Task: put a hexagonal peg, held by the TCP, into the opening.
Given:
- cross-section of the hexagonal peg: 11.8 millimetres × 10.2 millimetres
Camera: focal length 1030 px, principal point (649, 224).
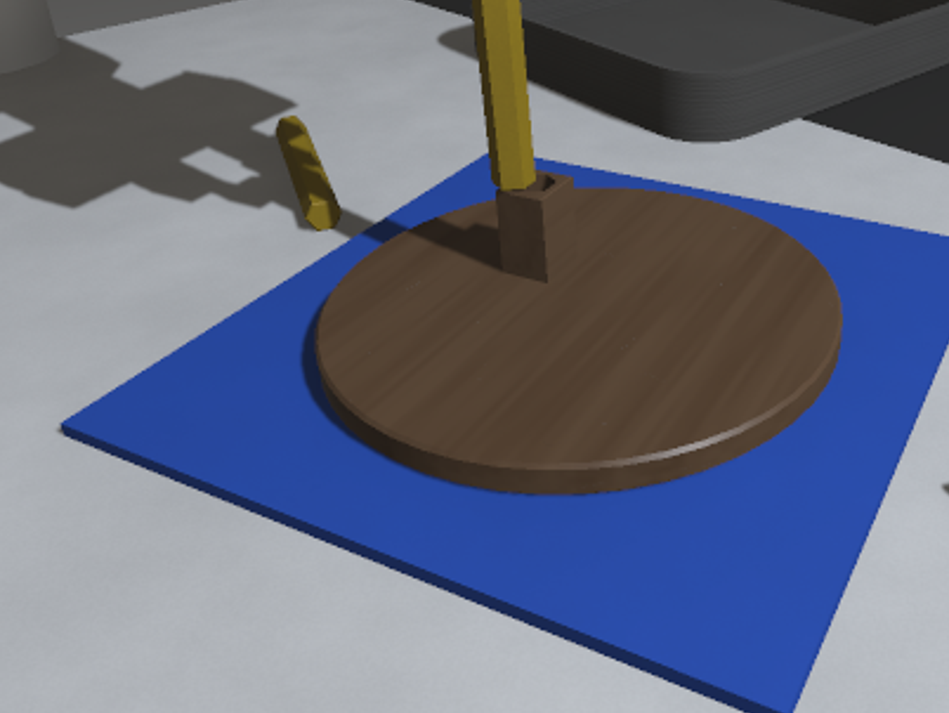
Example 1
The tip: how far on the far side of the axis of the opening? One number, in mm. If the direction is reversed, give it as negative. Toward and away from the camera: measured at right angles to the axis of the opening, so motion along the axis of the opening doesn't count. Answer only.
-0.2

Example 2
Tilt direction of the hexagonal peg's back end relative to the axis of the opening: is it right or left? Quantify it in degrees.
Left, 0.7°

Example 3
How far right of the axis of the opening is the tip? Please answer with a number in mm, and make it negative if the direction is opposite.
-5.5
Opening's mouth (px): (534, 182)
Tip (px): (514, 183)
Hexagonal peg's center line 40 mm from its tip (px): (499, 38)
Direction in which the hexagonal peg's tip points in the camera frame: [0.03, 0.90, 0.44]

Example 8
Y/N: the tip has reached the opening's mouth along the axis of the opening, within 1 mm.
Yes
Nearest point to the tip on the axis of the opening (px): (534, 181)
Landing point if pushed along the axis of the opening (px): (514, 184)
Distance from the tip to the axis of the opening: 5.5 mm
